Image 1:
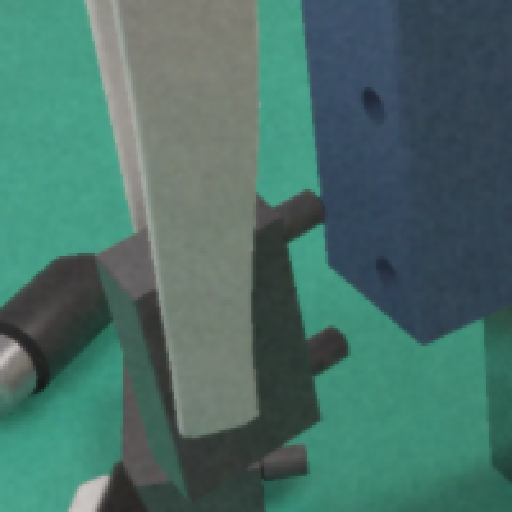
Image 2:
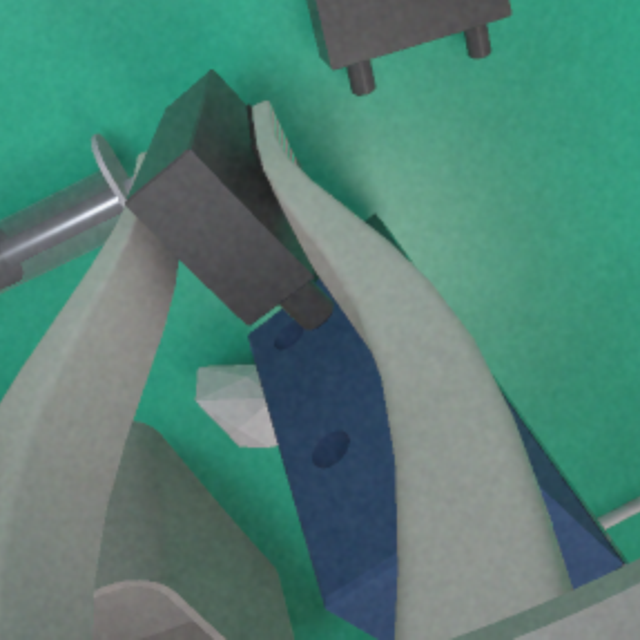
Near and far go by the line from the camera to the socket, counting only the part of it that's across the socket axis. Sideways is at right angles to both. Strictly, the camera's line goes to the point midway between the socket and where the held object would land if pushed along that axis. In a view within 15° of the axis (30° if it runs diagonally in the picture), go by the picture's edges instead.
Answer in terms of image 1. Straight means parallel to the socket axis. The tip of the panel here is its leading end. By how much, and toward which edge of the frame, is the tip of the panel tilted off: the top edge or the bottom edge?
7.0° toward the top edge

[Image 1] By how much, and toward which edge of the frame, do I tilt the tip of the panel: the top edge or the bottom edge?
7.0° toward the bottom edge

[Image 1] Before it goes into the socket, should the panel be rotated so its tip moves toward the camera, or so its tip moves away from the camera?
It should be rotated so its tip moves away from the camera.

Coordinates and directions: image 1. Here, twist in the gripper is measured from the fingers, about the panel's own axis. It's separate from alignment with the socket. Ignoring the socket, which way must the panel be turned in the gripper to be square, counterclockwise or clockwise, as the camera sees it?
It must be turned counterclockwise in the gripper.

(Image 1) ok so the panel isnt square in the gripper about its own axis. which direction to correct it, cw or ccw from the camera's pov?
ccw

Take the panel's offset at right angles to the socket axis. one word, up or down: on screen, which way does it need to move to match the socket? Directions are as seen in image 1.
up

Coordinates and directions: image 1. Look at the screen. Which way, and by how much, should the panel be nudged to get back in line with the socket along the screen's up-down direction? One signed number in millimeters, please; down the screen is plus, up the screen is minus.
-9.4 mm

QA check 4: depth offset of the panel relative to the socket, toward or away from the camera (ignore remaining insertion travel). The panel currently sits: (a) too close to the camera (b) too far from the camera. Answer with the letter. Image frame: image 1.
b

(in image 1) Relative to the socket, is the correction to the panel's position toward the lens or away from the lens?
Toward the lens

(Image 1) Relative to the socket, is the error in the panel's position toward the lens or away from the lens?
Away from the lens

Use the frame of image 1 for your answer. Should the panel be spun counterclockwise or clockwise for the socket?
Counterclockwise

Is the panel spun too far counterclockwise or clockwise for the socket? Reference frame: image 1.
Clockwise
